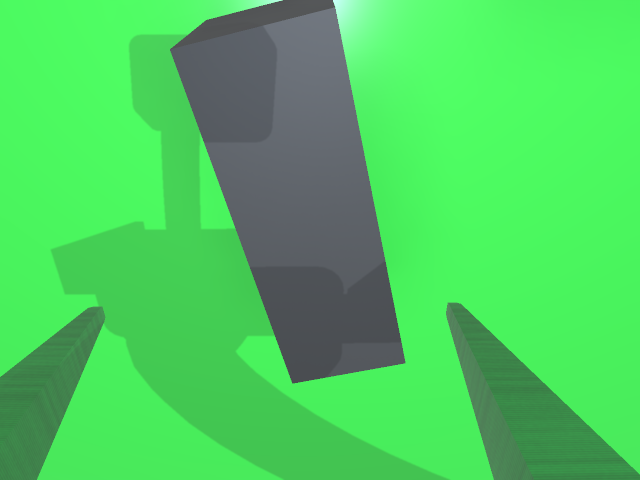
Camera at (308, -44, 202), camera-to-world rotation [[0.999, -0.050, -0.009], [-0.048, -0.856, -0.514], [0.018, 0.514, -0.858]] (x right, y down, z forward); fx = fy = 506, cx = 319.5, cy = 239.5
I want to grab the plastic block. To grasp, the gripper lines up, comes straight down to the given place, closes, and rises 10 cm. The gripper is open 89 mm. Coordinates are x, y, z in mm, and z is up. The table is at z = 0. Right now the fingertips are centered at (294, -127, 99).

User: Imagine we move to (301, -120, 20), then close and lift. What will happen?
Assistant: It's held firmly, and lifts cleanly.
